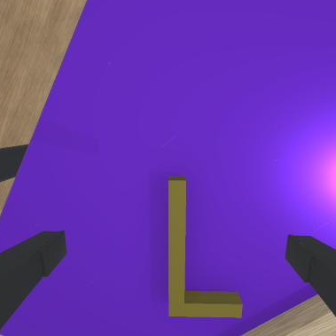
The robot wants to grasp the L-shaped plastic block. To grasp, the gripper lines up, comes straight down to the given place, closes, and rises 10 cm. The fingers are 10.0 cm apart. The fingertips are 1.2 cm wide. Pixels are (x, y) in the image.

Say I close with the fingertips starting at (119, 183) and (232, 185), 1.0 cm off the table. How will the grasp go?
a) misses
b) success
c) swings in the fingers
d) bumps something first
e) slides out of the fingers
b
